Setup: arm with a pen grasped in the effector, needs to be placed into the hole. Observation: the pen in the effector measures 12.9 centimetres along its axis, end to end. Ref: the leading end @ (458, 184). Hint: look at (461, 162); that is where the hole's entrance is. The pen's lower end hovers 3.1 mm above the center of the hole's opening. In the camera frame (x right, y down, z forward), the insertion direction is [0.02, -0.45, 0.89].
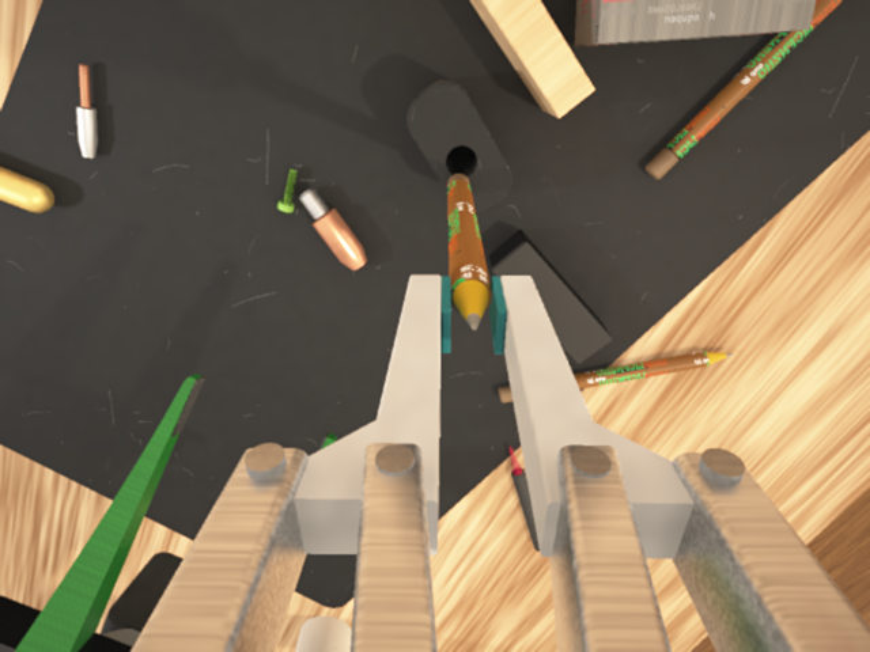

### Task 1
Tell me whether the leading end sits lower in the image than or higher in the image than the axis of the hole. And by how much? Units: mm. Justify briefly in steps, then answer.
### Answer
Leading end at (458, 184), hole at (461, 162)
Gap along the axis ≈ 3.1 mm
Pushed straight in, it lands at (458, 182)
Its miss has a component of 20.8 px toward the bottom of the picture
Scale that way ≈ 2.53 px/mm
Offset = 20.8 / 2.53 = 8.2 mm
Answer: 8.2 mm lower
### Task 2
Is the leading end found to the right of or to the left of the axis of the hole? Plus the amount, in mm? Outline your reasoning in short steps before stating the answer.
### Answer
Leading end at (458, 184), hole at (461, 162)
Gap along the axis ≈ 3.1 mm
Pushed straight in, it lands at (458, 182)
Its miss has a component of 3.0 px to the left
Scale that way ≈ 2.47 px/mm
Offset = 3.0 / 2.47 = 1.2 mm
Answer: 1.2 mm left
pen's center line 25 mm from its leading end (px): (460, 198)
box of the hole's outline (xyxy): [445, 145, 477, 178]
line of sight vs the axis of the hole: 9 deg
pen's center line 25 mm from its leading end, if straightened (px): (460, 198)
